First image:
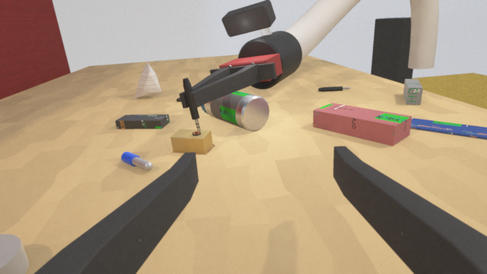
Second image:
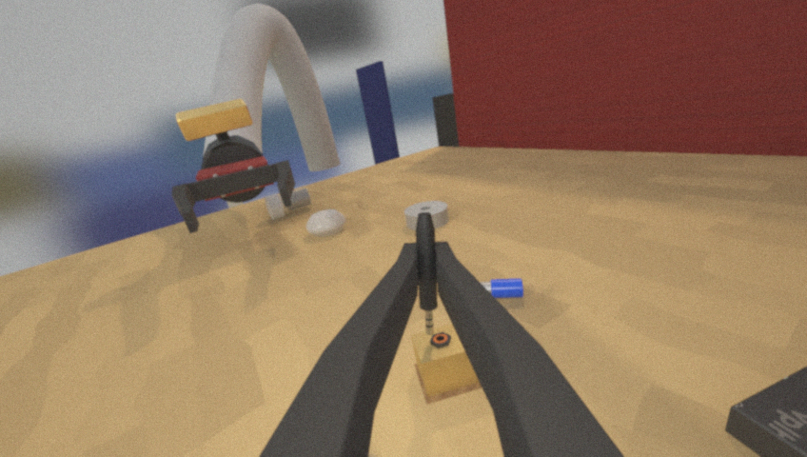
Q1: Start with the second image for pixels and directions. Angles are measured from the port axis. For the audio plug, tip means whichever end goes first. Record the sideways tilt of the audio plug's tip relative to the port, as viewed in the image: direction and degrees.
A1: Left, 7°
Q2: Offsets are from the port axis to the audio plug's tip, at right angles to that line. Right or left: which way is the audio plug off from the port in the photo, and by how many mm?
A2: Left, 4 mm
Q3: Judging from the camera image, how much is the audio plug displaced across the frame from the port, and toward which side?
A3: 4 mm toward the left
